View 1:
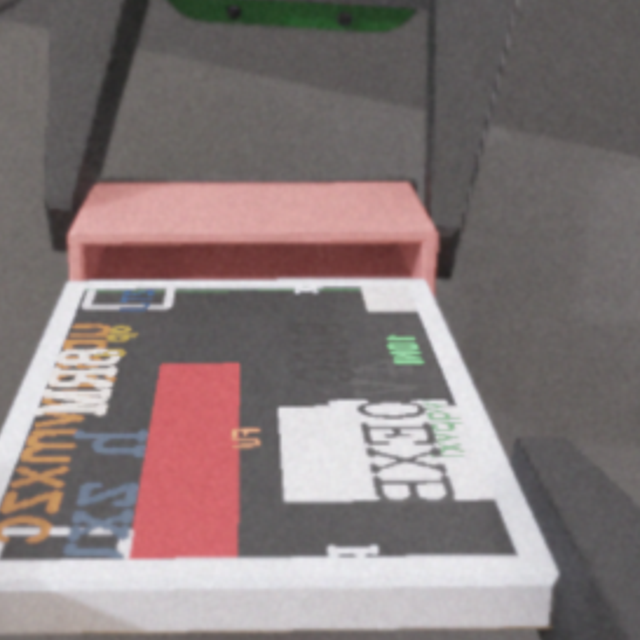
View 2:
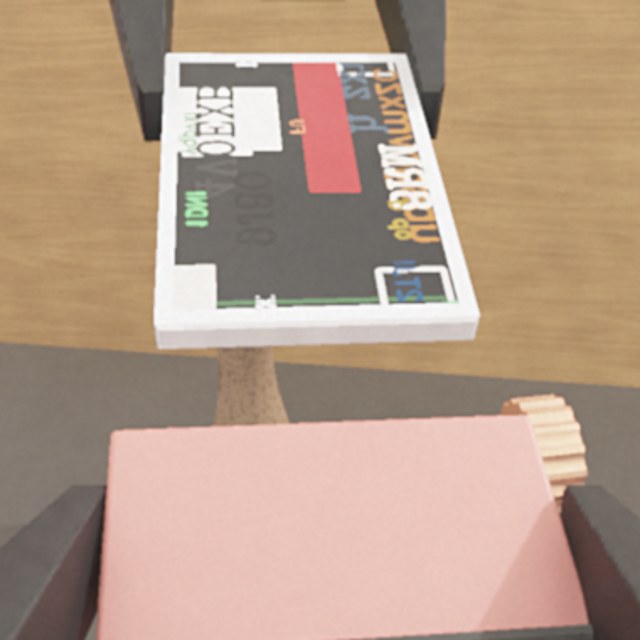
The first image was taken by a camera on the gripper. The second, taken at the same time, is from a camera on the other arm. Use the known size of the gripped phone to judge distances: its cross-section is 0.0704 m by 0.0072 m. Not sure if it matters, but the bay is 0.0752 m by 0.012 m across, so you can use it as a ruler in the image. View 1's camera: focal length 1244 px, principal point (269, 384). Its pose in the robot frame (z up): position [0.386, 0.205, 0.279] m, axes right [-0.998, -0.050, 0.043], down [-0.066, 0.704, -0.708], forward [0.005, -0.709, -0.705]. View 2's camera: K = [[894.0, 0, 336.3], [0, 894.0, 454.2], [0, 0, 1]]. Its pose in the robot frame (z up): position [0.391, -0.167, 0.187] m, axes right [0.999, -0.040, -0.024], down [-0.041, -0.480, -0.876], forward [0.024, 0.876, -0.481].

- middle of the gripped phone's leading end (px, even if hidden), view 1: (246, 296)
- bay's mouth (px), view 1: (253, 271)
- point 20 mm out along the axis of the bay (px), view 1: (254, 298)
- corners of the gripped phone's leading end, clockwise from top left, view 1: (73, 284), (419, 282), (417, 308), (75, 311)
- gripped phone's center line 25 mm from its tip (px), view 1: (247, 339)
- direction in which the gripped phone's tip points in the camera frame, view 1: [-0.02, -0.37, 0.93]
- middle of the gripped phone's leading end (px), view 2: (319, 335)
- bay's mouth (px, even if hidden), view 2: (323, 451)
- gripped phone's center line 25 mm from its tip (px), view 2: (310, 261)
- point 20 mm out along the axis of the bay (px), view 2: (315, 378)
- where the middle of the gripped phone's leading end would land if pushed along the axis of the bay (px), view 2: (332, 439)
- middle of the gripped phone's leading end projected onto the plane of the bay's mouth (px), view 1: (246, 255)
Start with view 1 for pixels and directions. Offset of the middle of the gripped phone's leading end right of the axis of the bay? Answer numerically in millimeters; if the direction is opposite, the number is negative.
-1
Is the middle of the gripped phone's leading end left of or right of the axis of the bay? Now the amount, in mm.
1 mm left
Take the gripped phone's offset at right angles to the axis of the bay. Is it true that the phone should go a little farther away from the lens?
Yes
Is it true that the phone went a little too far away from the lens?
No
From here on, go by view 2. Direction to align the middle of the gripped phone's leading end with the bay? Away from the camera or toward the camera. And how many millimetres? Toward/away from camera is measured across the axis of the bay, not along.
3 mm away
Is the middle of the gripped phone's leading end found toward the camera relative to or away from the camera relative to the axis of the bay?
toward
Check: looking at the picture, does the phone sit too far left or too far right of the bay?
Too far right
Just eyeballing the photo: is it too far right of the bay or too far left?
It's too far right.
